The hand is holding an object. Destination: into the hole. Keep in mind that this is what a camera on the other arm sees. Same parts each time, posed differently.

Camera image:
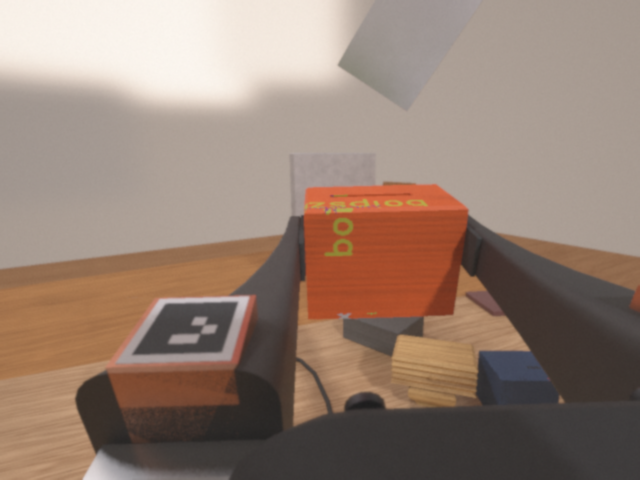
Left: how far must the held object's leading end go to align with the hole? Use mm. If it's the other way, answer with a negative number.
-1

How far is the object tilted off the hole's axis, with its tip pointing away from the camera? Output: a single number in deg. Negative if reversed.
-9

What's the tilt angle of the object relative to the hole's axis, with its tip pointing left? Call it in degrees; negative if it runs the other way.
33
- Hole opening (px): [370, 194]

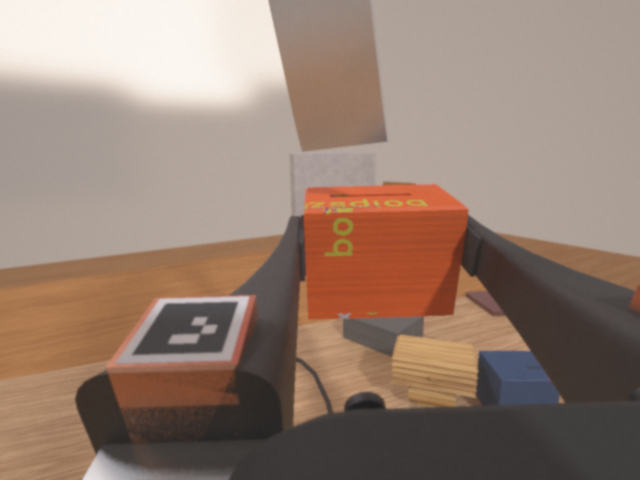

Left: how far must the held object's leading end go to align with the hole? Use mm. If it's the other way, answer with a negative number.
-9

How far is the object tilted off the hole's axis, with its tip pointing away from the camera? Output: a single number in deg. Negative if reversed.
3

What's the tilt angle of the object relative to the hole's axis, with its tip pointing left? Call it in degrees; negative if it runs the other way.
-10
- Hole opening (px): [370, 194]

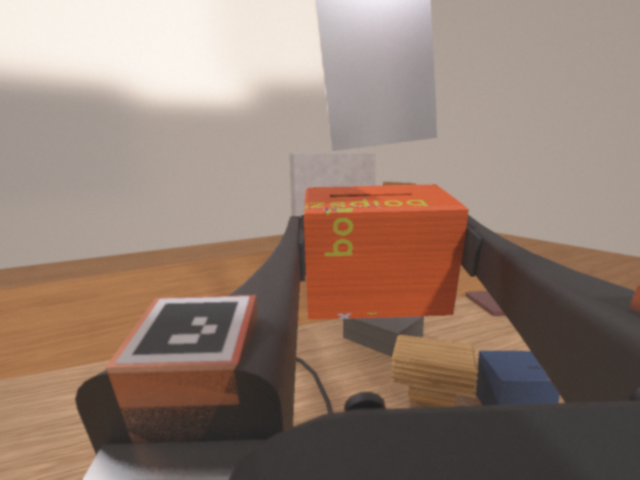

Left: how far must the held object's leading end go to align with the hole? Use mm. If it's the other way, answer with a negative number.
4

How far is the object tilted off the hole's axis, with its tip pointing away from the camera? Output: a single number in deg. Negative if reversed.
-9

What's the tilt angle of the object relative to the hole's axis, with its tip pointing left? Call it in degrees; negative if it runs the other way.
-7
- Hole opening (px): [370, 194]

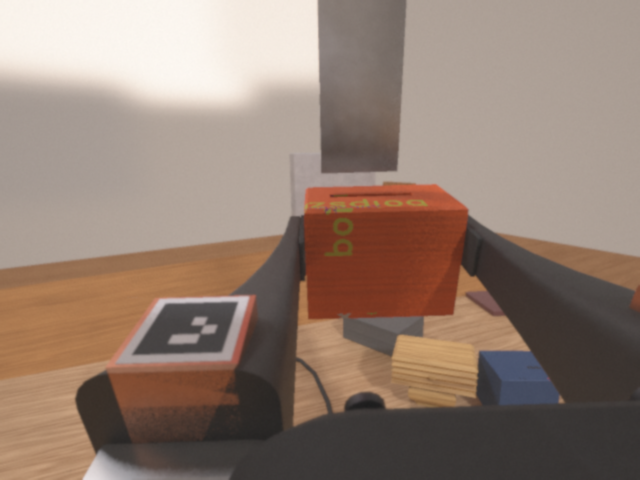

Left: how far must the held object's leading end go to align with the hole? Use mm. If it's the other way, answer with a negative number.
-4

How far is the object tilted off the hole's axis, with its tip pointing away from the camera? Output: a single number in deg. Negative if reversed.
-2

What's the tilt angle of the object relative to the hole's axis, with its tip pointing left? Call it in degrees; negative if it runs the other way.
0
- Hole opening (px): [370, 194]

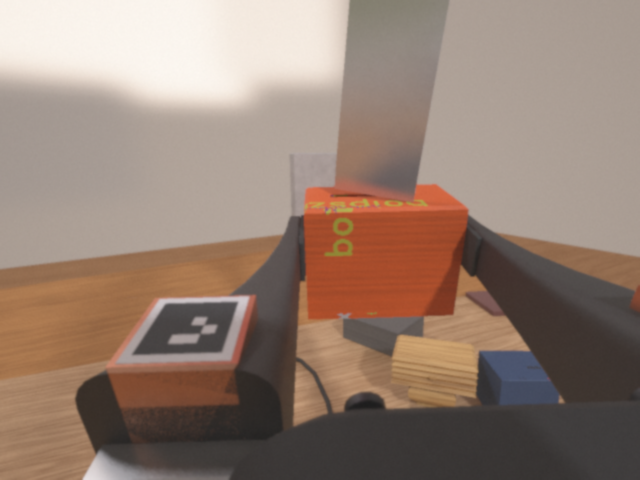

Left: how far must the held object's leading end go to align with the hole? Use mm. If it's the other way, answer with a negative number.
1

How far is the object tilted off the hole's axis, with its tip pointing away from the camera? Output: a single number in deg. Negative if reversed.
1

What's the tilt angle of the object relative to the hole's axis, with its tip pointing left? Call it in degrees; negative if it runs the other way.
5
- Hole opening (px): [370, 194]

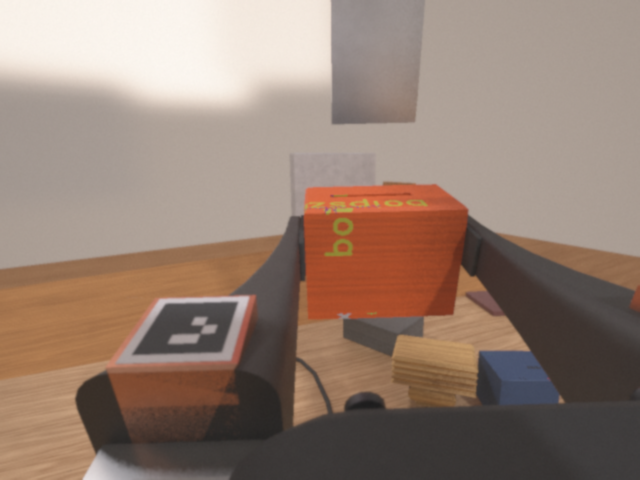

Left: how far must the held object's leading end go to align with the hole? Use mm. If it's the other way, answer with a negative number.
0

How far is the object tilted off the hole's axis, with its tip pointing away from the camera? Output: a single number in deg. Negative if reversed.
0

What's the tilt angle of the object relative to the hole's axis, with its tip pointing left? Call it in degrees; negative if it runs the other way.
0
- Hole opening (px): [370, 194]

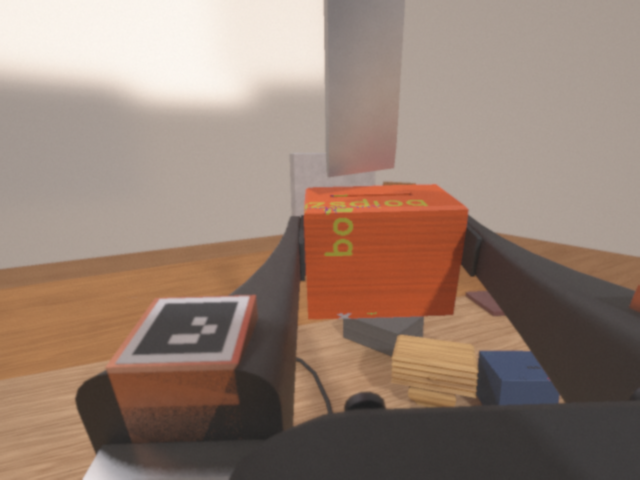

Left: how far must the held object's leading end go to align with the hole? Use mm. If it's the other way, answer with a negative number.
-3

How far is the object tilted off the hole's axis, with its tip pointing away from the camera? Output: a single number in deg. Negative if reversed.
0

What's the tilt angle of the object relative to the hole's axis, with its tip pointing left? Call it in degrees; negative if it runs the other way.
0
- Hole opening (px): [370, 194]

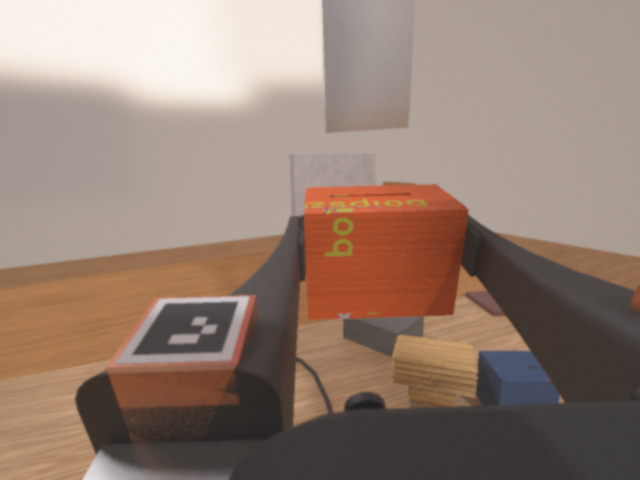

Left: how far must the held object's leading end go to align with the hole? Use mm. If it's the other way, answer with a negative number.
-2

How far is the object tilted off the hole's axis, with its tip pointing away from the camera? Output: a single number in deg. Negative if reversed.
-1

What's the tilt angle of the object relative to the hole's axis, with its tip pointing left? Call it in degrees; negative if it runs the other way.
-1
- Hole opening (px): [370, 194]
